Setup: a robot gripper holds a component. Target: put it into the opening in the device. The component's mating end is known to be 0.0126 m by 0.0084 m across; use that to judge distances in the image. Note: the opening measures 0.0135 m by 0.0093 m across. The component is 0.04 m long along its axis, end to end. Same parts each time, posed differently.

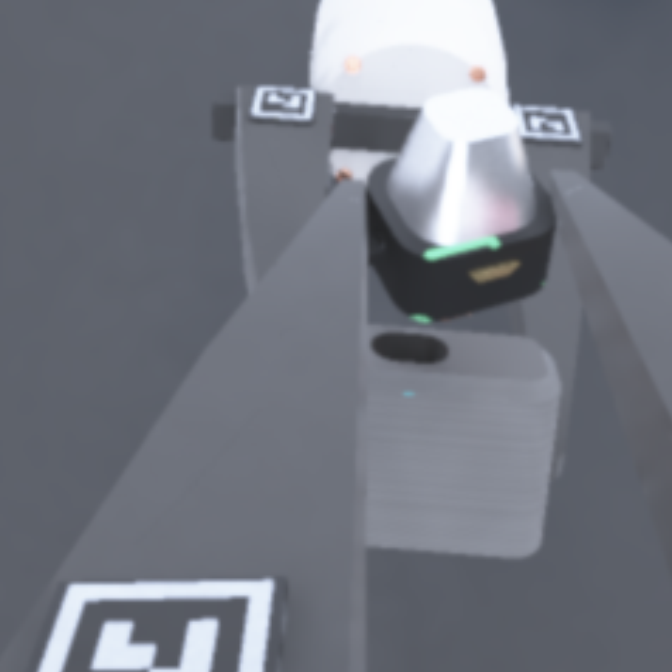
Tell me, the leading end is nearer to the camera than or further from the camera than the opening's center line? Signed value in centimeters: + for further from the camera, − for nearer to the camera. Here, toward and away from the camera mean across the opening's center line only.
0.2
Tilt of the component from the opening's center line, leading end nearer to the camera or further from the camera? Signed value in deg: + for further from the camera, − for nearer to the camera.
18
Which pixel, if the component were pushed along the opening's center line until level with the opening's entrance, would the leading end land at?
(443, 345)
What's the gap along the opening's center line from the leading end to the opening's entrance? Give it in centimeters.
0.9 cm

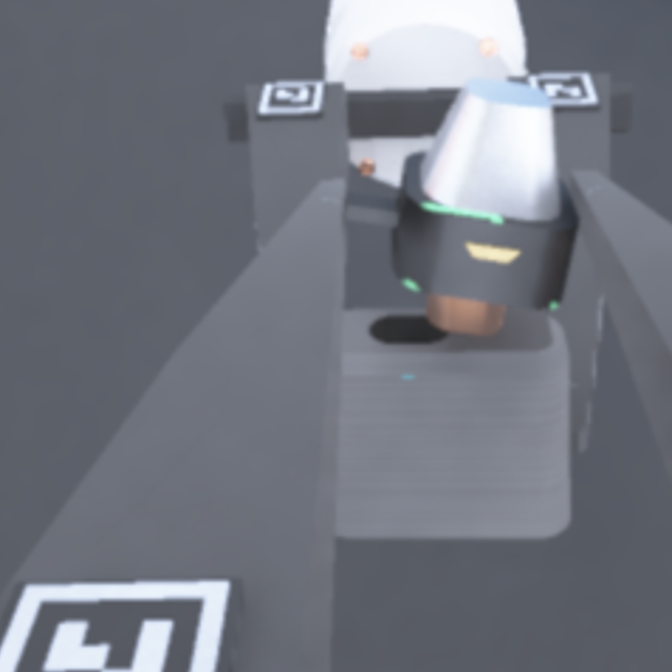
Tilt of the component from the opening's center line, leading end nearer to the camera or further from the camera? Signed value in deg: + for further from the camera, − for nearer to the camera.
0
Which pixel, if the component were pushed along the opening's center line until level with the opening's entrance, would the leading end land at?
(462, 327)
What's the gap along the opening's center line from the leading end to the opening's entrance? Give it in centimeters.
0.1 cm

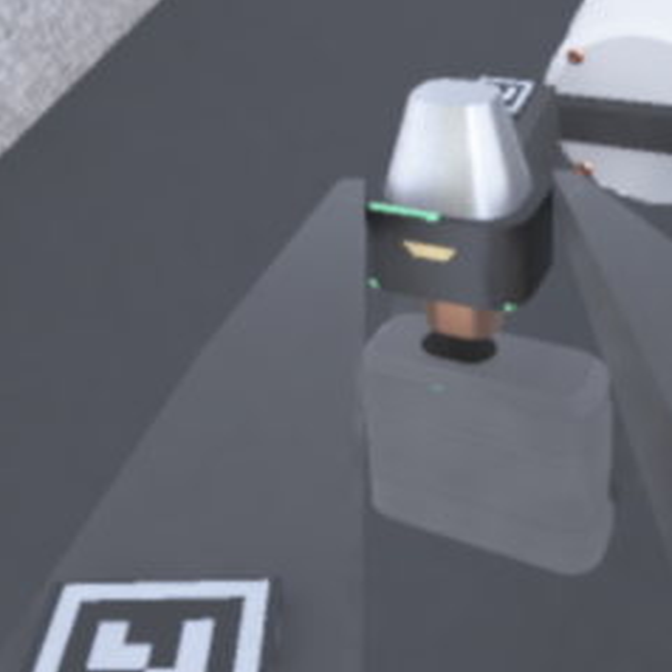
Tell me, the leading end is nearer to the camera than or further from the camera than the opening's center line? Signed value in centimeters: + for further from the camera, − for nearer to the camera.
-0.9
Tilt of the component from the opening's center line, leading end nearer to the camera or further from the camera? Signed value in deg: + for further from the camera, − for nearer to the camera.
-2
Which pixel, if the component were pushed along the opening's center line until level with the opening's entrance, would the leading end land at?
(465, 376)
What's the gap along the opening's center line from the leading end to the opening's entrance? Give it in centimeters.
1.0 cm

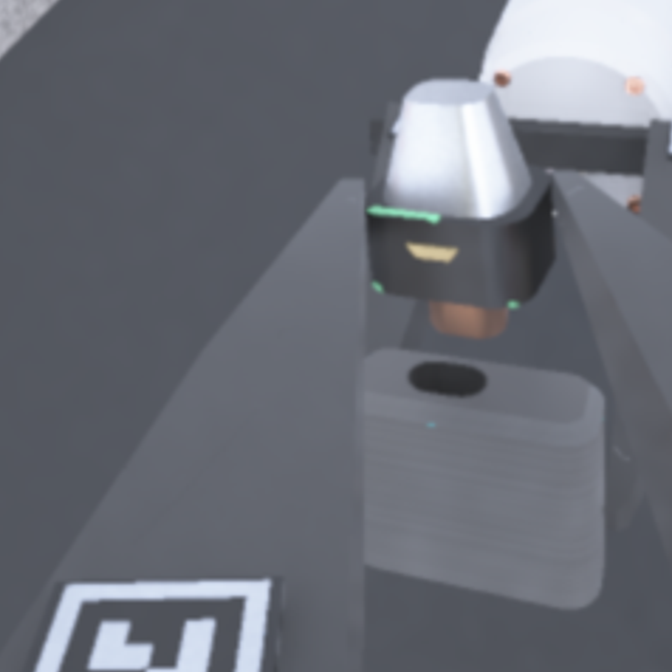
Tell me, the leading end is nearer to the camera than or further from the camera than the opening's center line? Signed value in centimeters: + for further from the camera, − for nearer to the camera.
-0.1
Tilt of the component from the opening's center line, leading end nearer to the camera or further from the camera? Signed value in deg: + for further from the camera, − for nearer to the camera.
-1
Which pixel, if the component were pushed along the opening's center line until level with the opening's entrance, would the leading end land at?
(471, 382)
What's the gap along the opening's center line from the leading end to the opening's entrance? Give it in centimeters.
1.1 cm

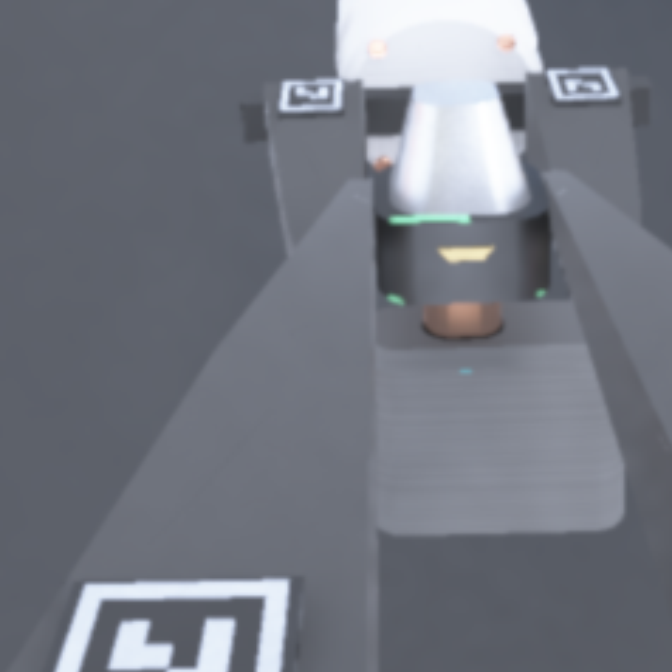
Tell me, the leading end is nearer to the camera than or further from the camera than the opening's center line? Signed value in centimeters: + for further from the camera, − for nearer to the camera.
0.0
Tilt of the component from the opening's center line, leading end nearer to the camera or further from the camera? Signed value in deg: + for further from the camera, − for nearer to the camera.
0
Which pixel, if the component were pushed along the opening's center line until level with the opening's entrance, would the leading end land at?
(462, 324)
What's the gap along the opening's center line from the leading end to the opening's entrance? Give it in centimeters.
0.0 cm

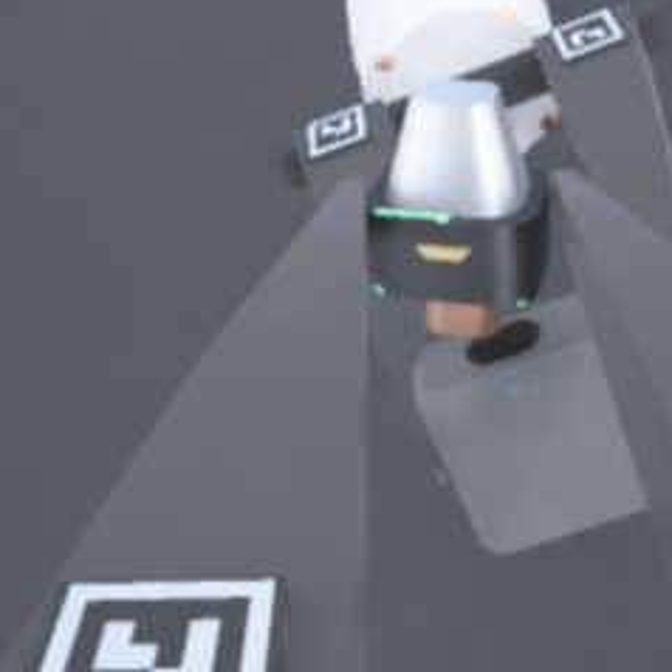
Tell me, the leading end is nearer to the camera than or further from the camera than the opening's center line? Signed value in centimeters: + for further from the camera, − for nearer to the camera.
-0.2
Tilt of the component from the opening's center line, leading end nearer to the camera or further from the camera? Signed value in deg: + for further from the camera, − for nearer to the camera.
0
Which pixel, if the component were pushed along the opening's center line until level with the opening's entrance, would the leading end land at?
(479, 360)
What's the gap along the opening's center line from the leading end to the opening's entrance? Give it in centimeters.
0.8 cm

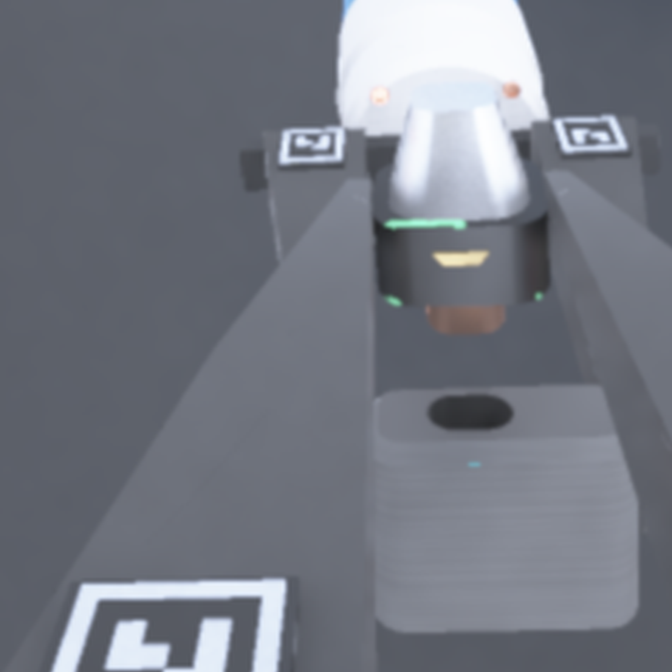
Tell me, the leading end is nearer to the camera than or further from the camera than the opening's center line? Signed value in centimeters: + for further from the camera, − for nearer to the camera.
1.0
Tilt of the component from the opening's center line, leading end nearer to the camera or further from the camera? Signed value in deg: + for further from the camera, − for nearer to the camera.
3
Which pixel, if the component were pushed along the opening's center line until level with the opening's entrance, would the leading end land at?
(467, 374)
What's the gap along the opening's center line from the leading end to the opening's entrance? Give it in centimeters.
1.0 cm

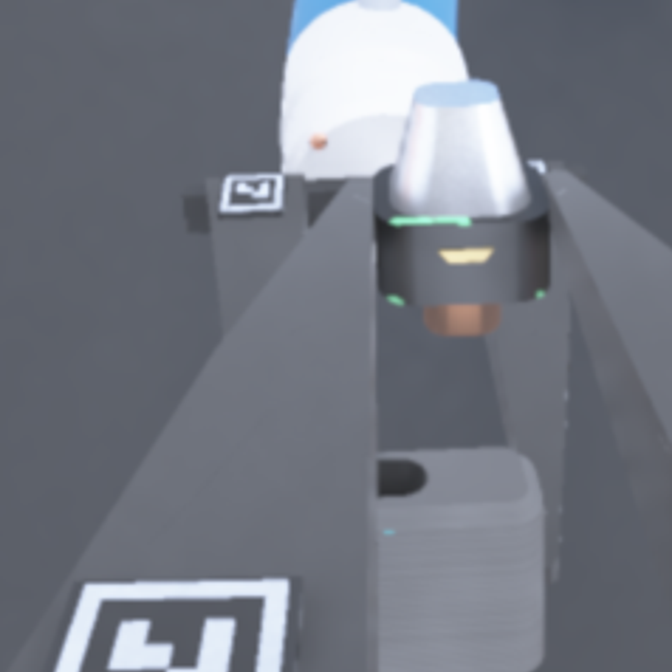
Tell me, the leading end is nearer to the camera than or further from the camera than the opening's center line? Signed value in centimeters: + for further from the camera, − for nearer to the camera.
0.3
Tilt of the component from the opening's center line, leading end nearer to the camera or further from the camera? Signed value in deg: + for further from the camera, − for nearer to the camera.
0
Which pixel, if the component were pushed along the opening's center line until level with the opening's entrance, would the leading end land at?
(466, 463)
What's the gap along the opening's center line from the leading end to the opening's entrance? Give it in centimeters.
2.7 cm
